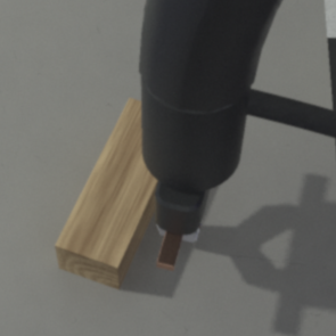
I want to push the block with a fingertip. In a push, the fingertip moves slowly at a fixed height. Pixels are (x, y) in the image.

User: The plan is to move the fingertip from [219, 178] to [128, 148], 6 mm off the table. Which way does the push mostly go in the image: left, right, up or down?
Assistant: left

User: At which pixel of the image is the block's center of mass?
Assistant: [124, 190]

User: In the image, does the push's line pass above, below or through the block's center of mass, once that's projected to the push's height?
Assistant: Above it

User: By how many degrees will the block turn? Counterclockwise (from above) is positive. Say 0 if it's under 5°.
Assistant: 35
